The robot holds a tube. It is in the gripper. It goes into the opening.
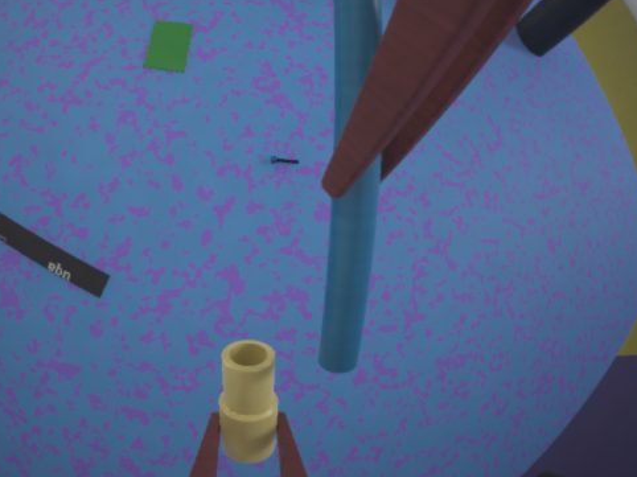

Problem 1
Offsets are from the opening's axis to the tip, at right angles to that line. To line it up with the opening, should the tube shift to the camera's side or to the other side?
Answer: the other side
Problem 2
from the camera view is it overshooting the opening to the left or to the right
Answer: to the right
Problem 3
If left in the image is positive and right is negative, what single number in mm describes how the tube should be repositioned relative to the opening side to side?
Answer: +24.2 mm
